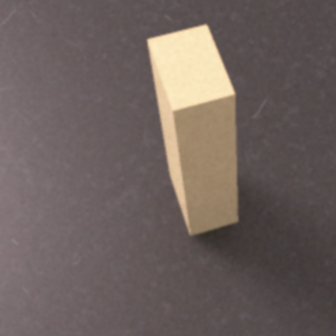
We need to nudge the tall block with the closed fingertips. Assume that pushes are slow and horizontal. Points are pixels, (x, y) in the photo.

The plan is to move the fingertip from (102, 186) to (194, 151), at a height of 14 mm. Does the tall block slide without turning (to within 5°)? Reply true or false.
false
